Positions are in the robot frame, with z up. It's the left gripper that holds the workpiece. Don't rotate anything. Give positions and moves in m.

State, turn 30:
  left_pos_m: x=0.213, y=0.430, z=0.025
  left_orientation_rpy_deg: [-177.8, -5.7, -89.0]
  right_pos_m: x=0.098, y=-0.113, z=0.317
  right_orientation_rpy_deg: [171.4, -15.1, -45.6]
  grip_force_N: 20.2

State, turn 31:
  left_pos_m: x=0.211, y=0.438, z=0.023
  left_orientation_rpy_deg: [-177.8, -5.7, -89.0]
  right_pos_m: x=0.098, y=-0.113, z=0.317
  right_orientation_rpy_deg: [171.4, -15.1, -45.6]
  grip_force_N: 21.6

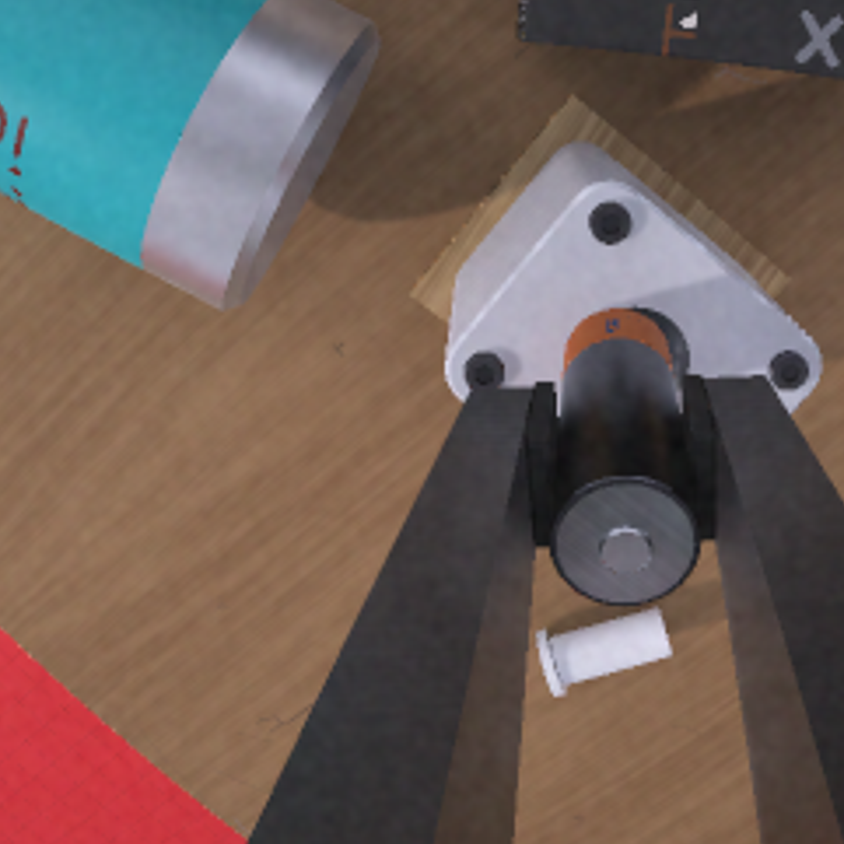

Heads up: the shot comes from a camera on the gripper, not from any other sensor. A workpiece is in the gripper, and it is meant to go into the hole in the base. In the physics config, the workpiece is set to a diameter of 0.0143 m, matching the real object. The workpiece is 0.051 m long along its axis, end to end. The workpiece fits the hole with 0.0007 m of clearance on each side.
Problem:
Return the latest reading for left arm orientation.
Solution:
[-177.8, -5.7, -89.0]
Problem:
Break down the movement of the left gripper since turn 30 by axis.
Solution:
x=-0.002, y=0.008, z=-0.002
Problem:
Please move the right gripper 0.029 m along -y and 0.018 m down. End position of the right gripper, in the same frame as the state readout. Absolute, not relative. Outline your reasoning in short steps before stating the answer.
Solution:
Now at x=0.098, y=-0.113, z=0.317
Move by x=0.000, y=-0.029, z=-0.018
x: 0.098 + 0.000 = 0.098
y: -0.113 - 0.029 = -0.142
z: 0.317 - 0.018 = 0.299
Final answer: x=0.098, y=-0.142, z=0.299
